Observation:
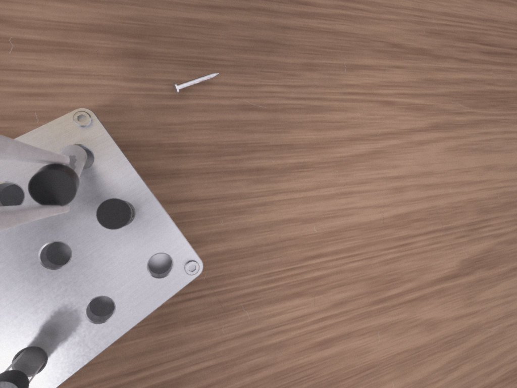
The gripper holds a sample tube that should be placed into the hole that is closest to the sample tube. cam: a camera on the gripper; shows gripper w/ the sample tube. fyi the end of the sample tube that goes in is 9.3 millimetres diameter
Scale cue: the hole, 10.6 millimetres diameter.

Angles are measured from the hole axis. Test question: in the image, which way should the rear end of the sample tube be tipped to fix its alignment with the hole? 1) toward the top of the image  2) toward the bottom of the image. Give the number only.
1
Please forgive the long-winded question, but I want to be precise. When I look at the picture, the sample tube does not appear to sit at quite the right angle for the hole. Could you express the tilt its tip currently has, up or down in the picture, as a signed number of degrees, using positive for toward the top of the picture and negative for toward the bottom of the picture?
+22°
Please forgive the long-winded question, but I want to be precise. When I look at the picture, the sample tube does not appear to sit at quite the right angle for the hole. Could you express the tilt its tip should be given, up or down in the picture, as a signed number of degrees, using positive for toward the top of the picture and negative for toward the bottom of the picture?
-22°
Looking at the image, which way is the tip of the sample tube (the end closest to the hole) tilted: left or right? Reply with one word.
left
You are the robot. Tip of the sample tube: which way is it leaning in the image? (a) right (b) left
b
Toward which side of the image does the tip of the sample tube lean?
Left
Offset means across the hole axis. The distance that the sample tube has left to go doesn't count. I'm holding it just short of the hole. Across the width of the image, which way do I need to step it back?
To the right.
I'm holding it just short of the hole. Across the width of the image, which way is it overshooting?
To the left.
